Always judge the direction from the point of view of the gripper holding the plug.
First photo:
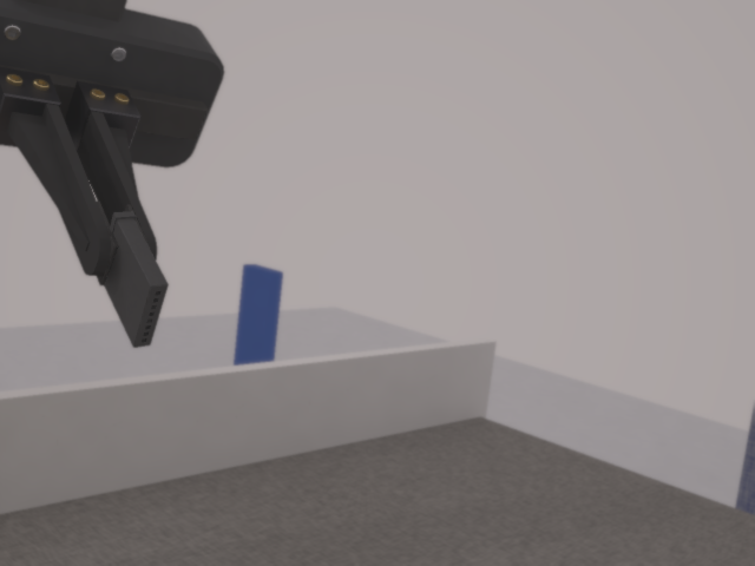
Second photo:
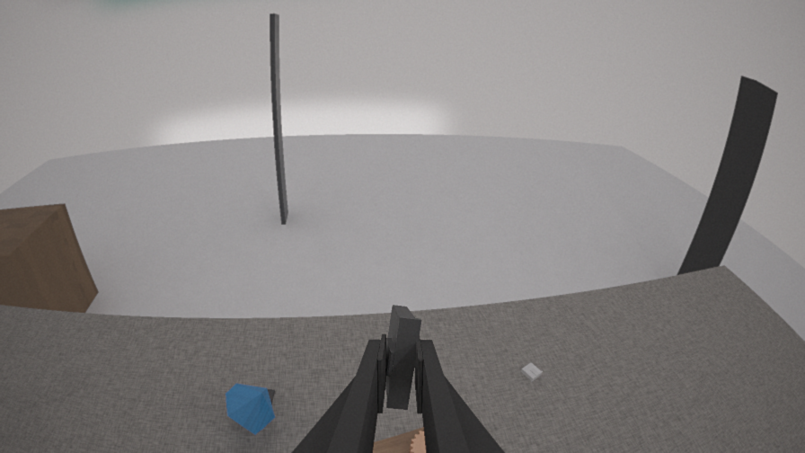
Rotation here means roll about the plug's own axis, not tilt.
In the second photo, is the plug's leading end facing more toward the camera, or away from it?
Away

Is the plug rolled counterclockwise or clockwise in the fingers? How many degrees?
8° clockwise

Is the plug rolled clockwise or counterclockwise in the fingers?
Clockwise
